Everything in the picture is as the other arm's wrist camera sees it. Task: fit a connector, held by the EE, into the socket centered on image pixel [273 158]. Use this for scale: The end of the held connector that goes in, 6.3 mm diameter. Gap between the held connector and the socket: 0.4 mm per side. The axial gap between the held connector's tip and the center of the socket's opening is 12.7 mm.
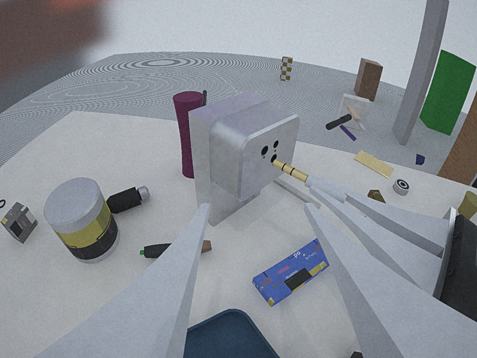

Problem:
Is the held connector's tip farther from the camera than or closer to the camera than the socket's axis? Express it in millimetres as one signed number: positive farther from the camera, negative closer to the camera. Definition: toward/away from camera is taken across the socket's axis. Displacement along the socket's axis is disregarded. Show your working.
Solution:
Tip at [274, 162], socket at [273, 158]
Gap along the axis ≈ 12.7 mm
Pushed straight in, it lands at [261, 154]
Its miss has a component of 12.2 px closer to the camera
Scale that way ≈ 0.58 px/mm
Offset = 12.2 / 0.58 = 21.0 mm
Answer: -21.0
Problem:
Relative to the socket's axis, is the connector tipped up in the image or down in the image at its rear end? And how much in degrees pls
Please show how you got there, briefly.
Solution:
Tip at [274, 162]
50 mm back along its center line: [332, 193]
If it were straight, that would be at [330, 196]
The difference has a component of 3.6 px up in the image
At about 1.47 px/mm, that's 3.6 / 1.47 = 2.4 mm
Its rear end leans asin(2.4 / 50) = 3° that way, so its tip points down in the image
Answer: 3° up
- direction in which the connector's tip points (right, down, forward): [-0.74, -0.45, 0.50]
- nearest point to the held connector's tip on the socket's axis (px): [285, 165]
